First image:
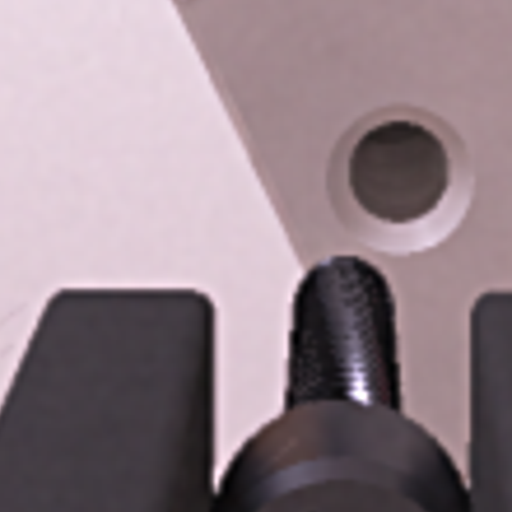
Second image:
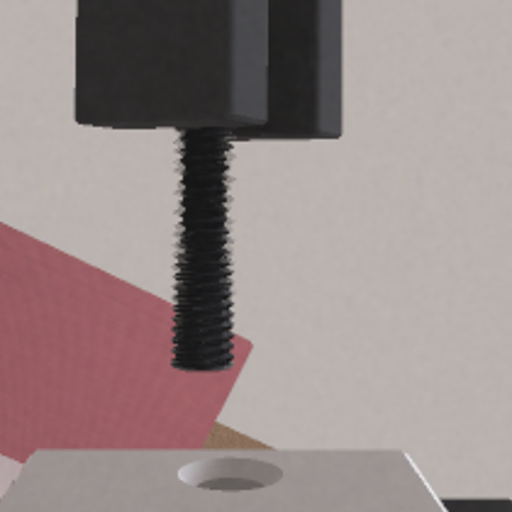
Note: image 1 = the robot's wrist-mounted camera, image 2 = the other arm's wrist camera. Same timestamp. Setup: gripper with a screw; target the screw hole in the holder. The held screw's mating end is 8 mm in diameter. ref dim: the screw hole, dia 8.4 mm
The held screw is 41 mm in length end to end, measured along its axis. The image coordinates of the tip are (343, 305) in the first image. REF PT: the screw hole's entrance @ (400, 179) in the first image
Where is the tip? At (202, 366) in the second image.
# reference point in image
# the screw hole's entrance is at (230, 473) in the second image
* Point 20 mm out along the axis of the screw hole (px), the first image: (412, 270)
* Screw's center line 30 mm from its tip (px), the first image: (341, 504)
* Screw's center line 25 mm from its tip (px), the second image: (204, 161)
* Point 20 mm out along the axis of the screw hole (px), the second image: (230, 297)
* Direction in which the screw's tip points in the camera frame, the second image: [-0.01, 1.00, -0.05]
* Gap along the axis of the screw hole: 10.7 mm
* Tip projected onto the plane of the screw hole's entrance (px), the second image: (202, 455)
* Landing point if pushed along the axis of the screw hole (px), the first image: (341, 253)
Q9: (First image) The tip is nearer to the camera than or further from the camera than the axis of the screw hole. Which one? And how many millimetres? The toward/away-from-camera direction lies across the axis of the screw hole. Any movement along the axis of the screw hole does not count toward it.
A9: Further, 5.6 mm
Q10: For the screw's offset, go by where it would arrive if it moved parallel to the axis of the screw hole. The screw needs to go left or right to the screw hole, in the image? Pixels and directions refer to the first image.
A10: Right
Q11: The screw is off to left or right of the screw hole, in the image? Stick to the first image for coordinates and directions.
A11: Left
